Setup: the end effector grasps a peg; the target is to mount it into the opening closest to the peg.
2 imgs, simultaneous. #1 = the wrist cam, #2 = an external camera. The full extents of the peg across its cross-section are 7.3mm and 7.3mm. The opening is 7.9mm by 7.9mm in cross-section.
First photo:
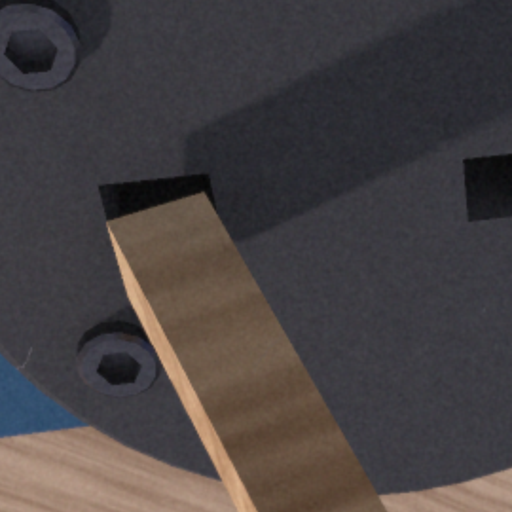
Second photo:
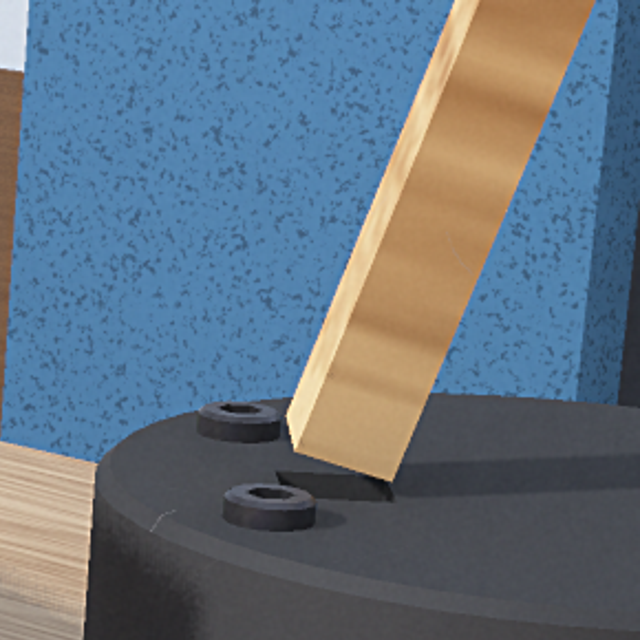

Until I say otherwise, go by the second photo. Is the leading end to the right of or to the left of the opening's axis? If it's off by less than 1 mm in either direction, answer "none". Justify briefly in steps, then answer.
Leading end at x=338, y=448, opening at x=335, y=486
Gap along the axis ≈ 2.8 mm
Pushed straight in, it lands at x=335, y=486
Its miss has a component of 0.2 px to the left
Scale that way ≈ 14.16 px/mm
Offset = 0.2 / 14.16 = 0.0 mm
Answer: none
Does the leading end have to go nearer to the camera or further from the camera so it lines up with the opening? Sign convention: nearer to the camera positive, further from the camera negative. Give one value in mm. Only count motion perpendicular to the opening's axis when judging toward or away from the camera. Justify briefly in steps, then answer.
The second photo: leading end at x=338, y=448, opening at x=335, y=486
The first photo: leading end at x=165, y=245, opening at x=164, y=225
Let g be the gap along the axis, d the offset away from the second photo's camera, and s the offset to the right in the second photo
s ≈ 0.0 mm
In the second photo it looks 2.8 mm out along the axis: 0.97 g + 0.23 d = 2.8
In the first photo it looks 1.4 mm out along the axis: 0.55 g - 0.84 d - 0.01 s = 1.4
Solving: g = 2.8 mm, d = 0.2 mm
Answer: 0.2
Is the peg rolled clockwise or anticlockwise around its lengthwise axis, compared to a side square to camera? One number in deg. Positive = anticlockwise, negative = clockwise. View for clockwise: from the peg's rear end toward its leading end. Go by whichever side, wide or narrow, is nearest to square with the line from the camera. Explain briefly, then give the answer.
Across its leading end, its midline runs from x=290, y=433 to x=386, y=463
Square to the camera, that would run from x=290, y=429 to x=386, y=467
So it's rolled about 13° anticlockwise
Answer: 13
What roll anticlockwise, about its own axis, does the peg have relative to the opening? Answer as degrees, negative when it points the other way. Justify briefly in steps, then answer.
Across its leading end, its midline runs from x=290, y=433 to x=386, y=463
Matched to the opening, that would run from x=290, y=432 to x=386, y=463
So it's rolled about 1° anticlockwise
Answer: 1
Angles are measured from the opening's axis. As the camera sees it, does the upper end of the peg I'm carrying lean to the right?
Yes
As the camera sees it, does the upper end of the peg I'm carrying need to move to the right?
No
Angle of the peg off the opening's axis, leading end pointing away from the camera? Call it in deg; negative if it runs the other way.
6
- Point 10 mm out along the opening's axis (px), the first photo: x=170, y=304
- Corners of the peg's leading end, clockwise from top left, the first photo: x=106, y=221, x=204, y=192, x=221, y=267, x=128, y=297
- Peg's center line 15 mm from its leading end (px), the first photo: x=238, y=379
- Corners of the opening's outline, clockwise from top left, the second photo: x=274, y=470, x=384, y=476, x=397, y=503, x=284, y=497
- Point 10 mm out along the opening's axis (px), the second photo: x=347, y=350
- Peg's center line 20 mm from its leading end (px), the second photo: x=443, y=194
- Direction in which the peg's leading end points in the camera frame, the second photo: [-0.29, 0.87, 0.40]
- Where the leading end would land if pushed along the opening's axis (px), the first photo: x=164, y=224
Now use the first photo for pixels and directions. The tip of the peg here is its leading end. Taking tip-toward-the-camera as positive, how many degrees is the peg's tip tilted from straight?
6 degrees
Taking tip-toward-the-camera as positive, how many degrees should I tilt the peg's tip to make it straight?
-6 degrees
